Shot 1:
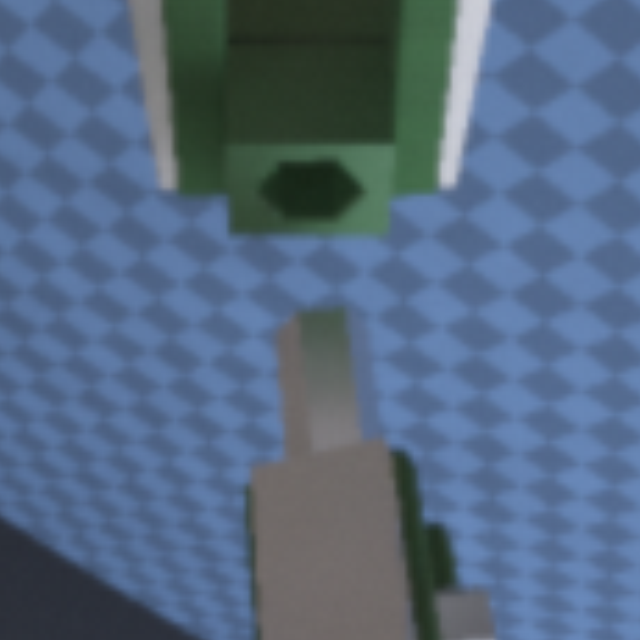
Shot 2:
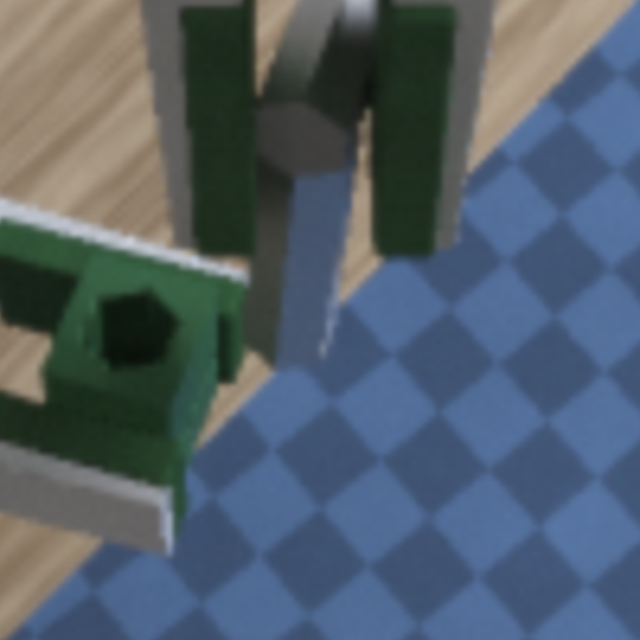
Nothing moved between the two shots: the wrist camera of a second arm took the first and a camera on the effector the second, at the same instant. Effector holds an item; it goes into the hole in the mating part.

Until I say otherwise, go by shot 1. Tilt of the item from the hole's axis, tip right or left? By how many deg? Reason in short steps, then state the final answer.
Tip at [321, 325]
10 mm back along its center line: [330, 408]
If it were straight, that would be at [323, 408]
The difference has a component of 7.0 px right
At about 9.86 px/mm, that's 7.0 / 9.86 = 0.7 mm
Its tail end leans asin(0.7 / 10) = 4° that way, so its tip points left
=> left, 4°
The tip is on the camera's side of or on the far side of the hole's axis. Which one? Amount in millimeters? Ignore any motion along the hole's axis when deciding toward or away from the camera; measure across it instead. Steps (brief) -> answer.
Shot 1: tip at [321, 325], hole at [309, 192]
Shot 2: tip at [288, 337], hole at [130, 328]
Let g be the gap along the axis, d the offset away from shot 1's camera, and s the offset to the right in shot 1
s ≈ 0.9 mm
In shot 1 it looks 14.1 mm out along the axis: 0.79 g + 0.61 d = 14.1
In shot 2 it looks 16.2 mm across the axis (right is positive): 0.93 d + 0.37 s = 16.2
Solving: g = 4.7 mm, d = 17.1 mm
=> far side, 17.1 mm
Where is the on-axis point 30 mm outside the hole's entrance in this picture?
[314, 465]
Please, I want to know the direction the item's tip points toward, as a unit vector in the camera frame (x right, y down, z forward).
[-0.07, -0.75, 0.66]
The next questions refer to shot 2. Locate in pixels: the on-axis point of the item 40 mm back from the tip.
[316, 67]
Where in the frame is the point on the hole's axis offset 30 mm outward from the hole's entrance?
[117, 156]
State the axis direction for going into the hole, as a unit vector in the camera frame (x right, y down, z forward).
[-0.02, 0.62, 0.78]
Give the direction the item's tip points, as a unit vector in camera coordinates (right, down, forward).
[-0.05, 0.67, 0.74]
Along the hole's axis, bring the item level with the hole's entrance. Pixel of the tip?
[286, 360]
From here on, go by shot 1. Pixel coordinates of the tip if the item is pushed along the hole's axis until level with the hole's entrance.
[320, 289]
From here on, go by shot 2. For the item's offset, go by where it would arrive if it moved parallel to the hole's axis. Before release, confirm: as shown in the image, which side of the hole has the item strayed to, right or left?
Right
